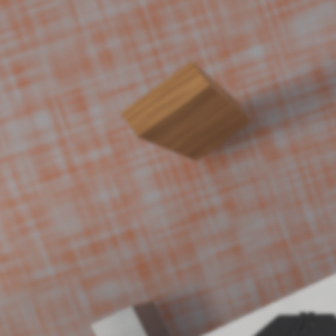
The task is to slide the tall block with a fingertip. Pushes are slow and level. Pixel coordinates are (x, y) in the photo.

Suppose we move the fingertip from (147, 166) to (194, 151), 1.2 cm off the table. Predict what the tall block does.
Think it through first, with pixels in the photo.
In the photo, it goes mostly right.
The center of mass is at (194, 117). Projected to the push's height, it's at (209, 127).
The push's line passes below the center of mass.
Pushing right, below the center of mass, turns it counterclockwise.
Answer: It slides, and turns counterclockwise by about 20° (seen from above).
